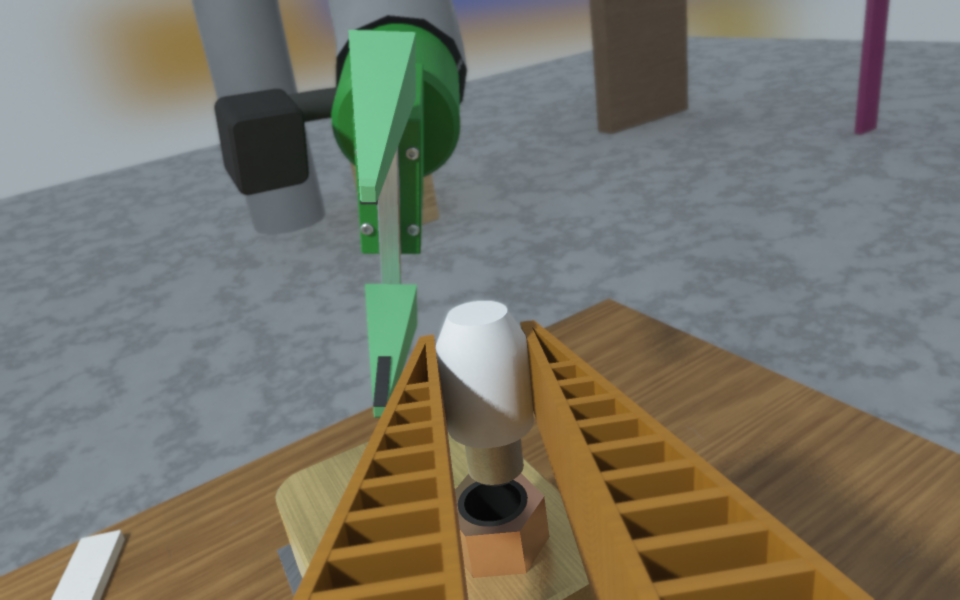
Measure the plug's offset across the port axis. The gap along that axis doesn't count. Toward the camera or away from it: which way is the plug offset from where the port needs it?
Away
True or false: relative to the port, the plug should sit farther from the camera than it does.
False
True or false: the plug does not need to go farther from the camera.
True
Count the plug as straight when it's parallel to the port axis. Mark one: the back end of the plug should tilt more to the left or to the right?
left
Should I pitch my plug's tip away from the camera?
Yes.
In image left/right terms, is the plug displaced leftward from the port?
No
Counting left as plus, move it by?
2 mm
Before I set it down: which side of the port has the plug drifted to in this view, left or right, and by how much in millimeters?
Right, 2 millimeters
